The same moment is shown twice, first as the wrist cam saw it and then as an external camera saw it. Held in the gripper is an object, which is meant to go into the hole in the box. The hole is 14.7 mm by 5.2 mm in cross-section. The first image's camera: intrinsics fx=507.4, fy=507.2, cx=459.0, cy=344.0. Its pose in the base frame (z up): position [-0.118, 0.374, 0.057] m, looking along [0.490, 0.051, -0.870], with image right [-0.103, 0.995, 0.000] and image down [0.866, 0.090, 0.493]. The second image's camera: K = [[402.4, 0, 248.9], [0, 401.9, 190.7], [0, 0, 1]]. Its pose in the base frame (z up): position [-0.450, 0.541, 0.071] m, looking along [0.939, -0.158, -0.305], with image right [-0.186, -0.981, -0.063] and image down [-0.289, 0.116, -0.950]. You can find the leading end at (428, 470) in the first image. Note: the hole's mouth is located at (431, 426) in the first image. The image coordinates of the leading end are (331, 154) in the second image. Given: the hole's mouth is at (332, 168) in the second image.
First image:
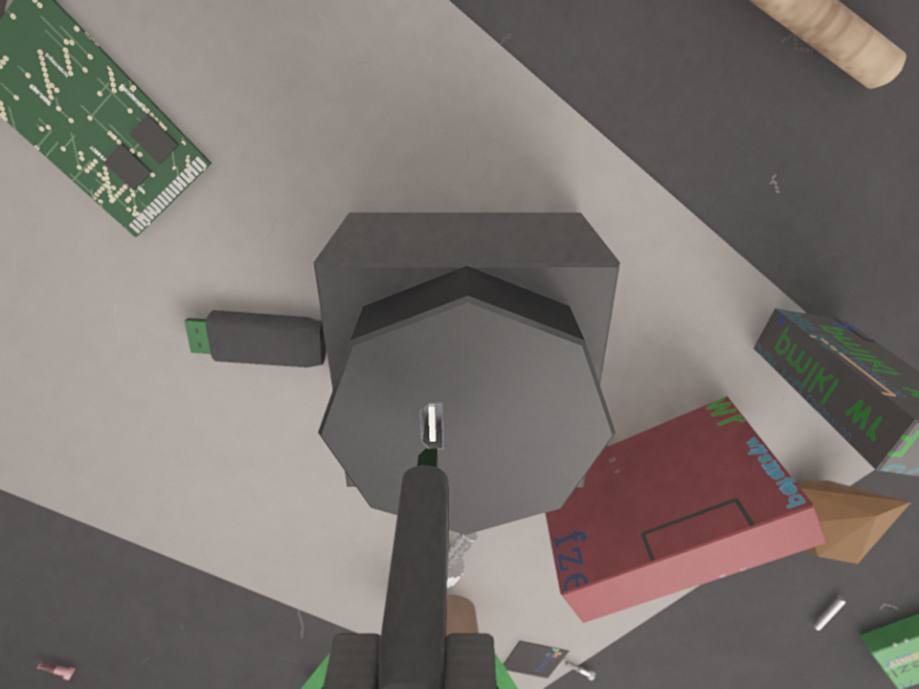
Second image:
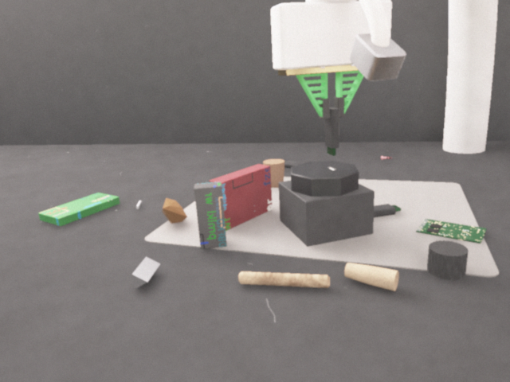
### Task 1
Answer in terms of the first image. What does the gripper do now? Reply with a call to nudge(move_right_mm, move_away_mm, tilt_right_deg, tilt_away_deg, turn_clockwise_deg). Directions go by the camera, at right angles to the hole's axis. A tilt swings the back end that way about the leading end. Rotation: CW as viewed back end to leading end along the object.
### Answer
nudge(0.0, -0.3, 0, 0, 0)
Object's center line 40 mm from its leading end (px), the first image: (415, 641)
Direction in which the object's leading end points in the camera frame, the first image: [0.00, -0.49, 0.87]
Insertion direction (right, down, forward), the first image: [0.00, -0.49, 0.87]
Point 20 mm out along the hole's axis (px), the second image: (332, 150)
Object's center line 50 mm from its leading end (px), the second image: (332, 109)
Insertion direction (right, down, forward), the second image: [0.06, 0.95, 0.30]
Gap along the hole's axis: 15.9 mm
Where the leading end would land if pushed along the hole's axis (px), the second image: (331, 168)
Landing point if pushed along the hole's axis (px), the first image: (431, 427)
